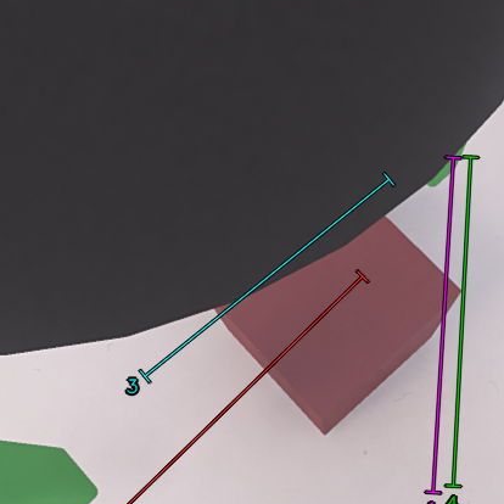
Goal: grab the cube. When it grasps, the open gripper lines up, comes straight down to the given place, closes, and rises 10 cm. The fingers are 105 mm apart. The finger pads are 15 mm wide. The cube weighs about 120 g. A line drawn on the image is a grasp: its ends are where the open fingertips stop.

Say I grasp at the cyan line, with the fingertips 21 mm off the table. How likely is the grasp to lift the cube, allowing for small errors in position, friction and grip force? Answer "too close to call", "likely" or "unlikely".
likely
